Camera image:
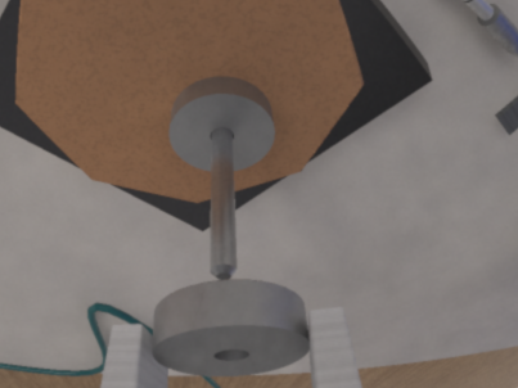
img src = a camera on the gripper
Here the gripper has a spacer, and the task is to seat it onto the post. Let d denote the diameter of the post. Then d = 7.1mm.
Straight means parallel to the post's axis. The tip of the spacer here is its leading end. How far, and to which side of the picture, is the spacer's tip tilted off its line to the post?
2° to the left
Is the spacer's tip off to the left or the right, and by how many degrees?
The left, 2°
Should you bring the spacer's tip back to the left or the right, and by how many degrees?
The right, 2°
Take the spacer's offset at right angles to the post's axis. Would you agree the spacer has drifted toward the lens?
Yes
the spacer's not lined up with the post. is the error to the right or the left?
to the right
